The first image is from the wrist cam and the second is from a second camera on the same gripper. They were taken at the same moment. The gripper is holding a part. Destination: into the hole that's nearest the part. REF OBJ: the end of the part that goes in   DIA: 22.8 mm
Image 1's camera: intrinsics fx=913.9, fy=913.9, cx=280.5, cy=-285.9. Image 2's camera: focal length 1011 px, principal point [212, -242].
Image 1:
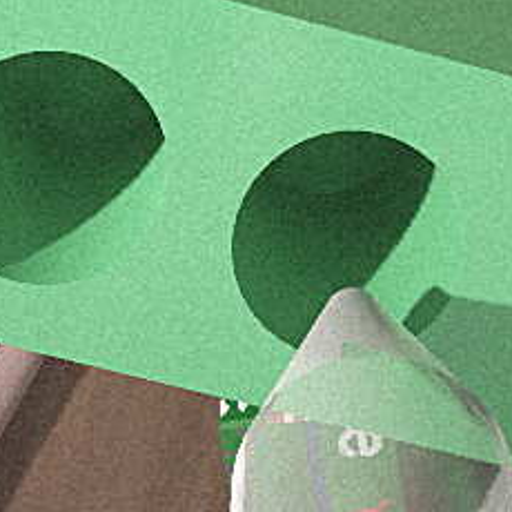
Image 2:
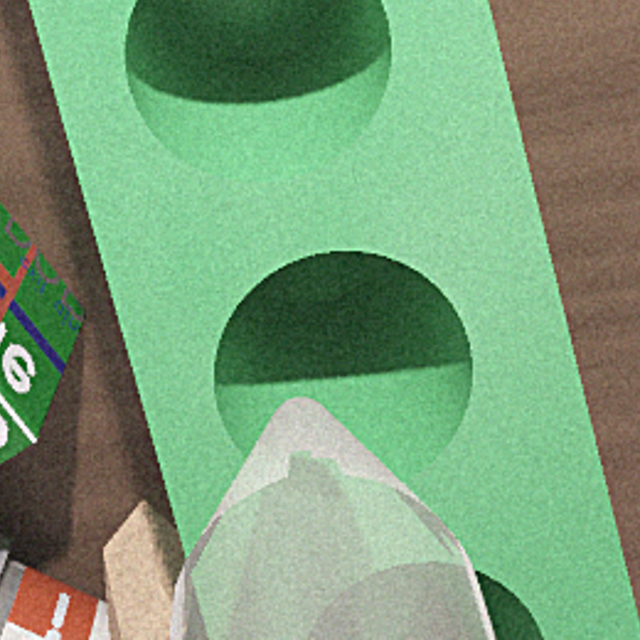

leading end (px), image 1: [352, 314]
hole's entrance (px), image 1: [349, 245]
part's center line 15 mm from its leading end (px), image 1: [367, 436]
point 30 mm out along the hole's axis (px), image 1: [398, 501]
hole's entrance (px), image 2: [343, 375]
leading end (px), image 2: [301, 427]
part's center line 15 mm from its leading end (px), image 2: [318, 562]
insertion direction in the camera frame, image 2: [-0.02, -0.08, 1.00]
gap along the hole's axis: 3 mm
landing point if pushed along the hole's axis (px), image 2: [297, 401]
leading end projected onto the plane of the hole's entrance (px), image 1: [348, 292]
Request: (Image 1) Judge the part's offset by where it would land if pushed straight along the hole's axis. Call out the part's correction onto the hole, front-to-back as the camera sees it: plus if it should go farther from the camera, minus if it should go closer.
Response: -5 mm
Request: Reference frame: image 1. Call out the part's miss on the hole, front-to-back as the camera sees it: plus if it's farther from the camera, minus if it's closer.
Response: +5 mm
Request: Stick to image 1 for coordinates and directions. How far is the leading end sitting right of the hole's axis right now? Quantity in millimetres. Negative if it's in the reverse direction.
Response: -1
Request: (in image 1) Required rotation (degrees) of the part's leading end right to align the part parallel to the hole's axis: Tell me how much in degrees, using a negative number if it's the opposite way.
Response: -2
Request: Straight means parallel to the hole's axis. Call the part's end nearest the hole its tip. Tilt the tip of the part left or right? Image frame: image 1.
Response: Left
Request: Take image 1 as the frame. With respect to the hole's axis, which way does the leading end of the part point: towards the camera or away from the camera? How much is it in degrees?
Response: 1 deg away
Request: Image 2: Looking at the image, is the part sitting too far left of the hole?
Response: Yes
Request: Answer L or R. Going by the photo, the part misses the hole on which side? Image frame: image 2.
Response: L
